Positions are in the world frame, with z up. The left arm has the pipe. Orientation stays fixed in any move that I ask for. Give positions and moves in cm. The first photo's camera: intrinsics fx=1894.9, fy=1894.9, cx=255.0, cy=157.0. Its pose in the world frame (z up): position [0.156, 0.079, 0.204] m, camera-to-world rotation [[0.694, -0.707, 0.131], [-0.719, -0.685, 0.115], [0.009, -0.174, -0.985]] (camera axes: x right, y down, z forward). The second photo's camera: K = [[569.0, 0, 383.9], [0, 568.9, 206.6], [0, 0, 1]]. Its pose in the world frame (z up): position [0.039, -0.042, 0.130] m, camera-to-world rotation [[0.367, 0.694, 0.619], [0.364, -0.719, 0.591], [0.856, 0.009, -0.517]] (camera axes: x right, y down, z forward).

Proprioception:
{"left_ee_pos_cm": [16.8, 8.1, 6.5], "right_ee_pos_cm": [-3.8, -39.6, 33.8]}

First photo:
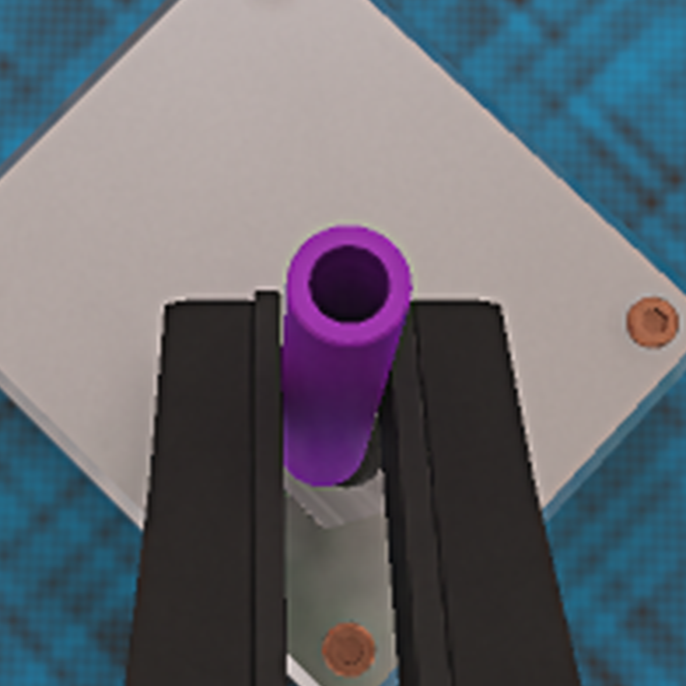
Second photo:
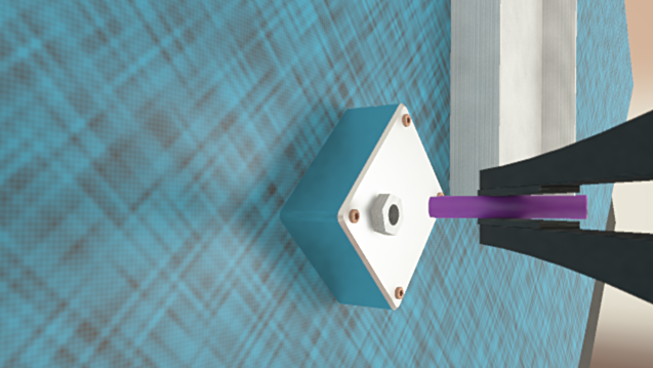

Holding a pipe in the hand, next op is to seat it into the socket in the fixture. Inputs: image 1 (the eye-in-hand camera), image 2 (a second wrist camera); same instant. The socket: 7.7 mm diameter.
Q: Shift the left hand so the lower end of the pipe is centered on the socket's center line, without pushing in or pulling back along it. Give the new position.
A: [17.0, 7.9, 6.5]
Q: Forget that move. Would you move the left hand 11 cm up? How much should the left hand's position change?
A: [0.0, 0.0, 11.0]
